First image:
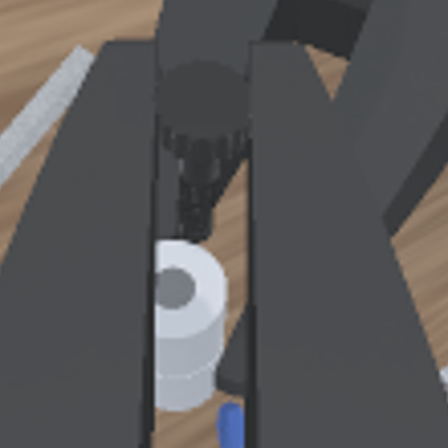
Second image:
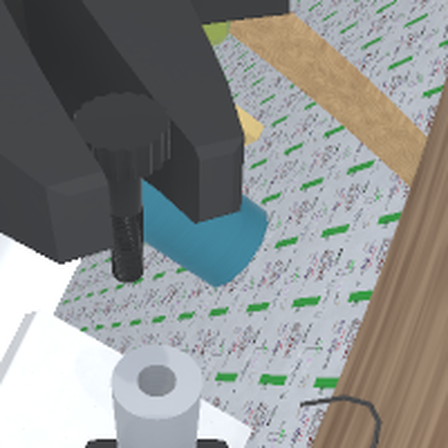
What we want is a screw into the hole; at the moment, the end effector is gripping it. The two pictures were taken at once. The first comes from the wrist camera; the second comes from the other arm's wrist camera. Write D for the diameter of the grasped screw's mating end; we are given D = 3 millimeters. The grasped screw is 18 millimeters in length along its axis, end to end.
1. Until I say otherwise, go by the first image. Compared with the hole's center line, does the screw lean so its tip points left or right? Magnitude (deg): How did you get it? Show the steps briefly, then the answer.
Tip at (194, 229)
10 mm back along its center line: (199, 160)
If it were straight, that would be at (194, 171)
The difference has a component of 5.2 px right
At about 13.39 px/mm, that's 5.2 / 13.39 = 0.4 mm
Its tail end leans asin(0.4 / 10) = 2° that way, so its tip points left
=> Left, 2°

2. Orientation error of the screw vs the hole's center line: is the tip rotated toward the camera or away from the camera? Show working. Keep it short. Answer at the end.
If it were straight, the screw would be seen about 26° from end-on
It's seen about 31° from end-on
Its tail end leans 31 - 26 = 5° away from the camera, so its tip points toward the camera
=> Toward

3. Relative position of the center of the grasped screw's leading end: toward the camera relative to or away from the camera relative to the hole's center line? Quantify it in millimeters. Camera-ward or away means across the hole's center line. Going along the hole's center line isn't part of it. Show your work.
The first image: tip at (194, 229), hole at (172, 288)
The second image: tip at (128, 271), hole at (156, 380)
Let g be the gap along the axis, d the offset away from the first image's camera, and s the offset to the right in the first image
s ≈ 2.1 mm
In the first image it looks 4.8 mm out along the axis: 0.39 g + 0.92 d - 0.02 s = 4.8
In the second image it looks 10.1 mm out along the axis: 0.57 g - 0.73 d - 0.36 s = 10.1
Solving: g = 16.7 mm, d = -1.8 mm
=> Toward, 1.8 mm

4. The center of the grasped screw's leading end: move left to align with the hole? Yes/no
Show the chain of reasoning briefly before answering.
Tip at (194, 229), hole at (172, 288)
Gap along the axis ≈ 16.6 mm
Pushed straight in, it lands at (194, 305)
Its miss has a component of 21.9 px right
Scale that way ≈ 10.6 px/mm
Offset = 21.9 / 10.6 = 2.1 mm
=> Yes

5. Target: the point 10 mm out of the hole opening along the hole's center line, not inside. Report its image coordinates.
(170, 244)

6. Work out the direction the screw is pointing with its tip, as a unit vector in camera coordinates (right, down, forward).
[-0.04, 0.70, 0.72]

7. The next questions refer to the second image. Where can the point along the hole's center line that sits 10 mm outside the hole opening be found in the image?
(156, 322)

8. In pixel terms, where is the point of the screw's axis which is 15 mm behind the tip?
(122, 147)

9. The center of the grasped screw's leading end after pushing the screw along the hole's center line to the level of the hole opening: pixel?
(133, 375)

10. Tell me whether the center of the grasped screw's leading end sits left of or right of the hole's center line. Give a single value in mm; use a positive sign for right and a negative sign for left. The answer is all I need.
-2.6

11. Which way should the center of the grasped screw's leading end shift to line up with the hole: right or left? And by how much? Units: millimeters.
Right, 2.6 mm
